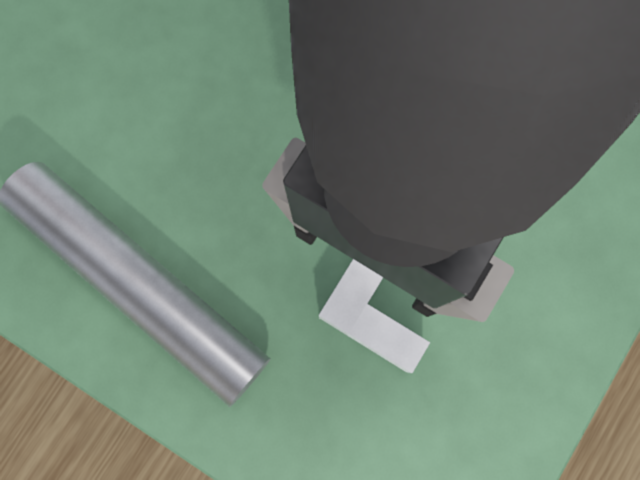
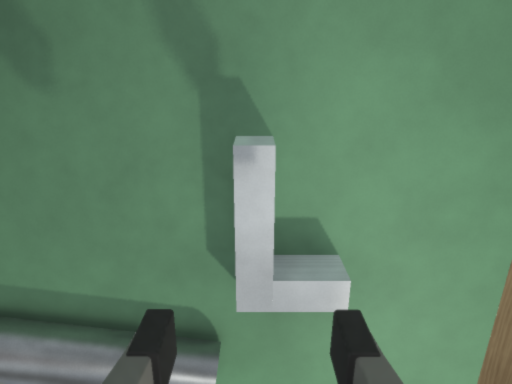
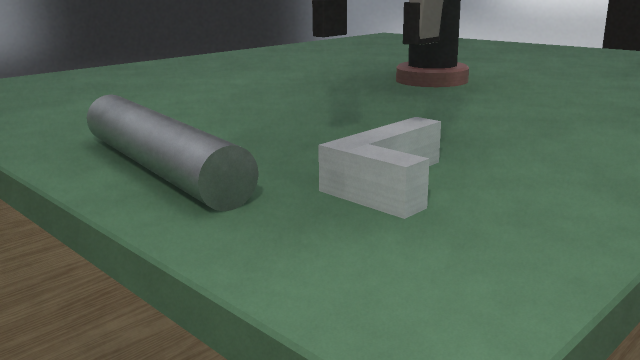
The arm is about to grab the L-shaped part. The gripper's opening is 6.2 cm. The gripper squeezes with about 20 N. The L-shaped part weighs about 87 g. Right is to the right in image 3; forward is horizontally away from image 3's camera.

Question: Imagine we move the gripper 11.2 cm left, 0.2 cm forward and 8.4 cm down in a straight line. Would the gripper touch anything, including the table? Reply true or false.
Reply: true
